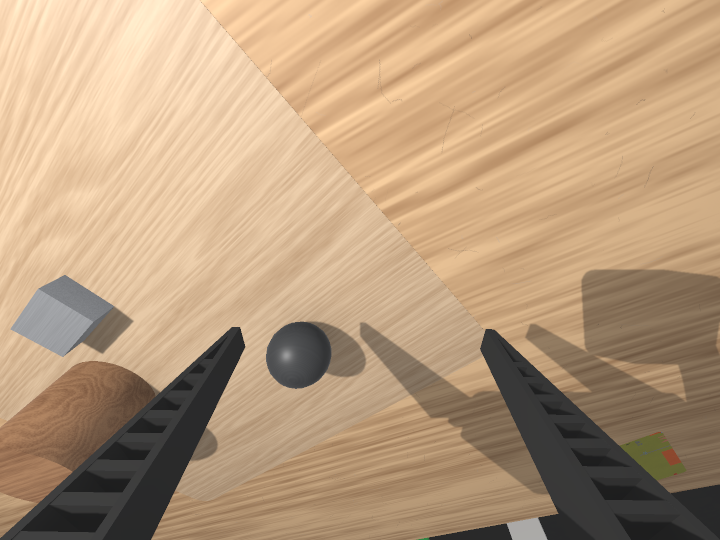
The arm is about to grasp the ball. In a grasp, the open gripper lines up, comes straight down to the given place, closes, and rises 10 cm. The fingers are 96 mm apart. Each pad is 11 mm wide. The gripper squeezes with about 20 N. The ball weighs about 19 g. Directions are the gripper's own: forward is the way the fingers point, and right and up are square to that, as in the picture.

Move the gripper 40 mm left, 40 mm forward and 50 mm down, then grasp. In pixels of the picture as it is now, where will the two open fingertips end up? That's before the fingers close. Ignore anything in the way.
(220, 353) and (375, 354)

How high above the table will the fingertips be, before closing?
21 mm

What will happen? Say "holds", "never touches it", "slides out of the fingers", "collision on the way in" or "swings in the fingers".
holds

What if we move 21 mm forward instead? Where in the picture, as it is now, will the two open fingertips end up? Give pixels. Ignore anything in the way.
(260, 306) and (465, 307)

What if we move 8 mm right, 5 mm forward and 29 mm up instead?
(253, 268) and (516, 270)

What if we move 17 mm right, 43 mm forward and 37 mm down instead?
(310, 335) and (470, 336)

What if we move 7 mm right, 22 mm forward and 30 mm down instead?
(283, 351) and (467, 353)

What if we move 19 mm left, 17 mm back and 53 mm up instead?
(99, 223) and (479, 225)

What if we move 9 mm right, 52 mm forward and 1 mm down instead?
(293, 275) and (462, 277)

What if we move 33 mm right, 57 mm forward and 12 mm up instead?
(335, 250) and (506, 251)
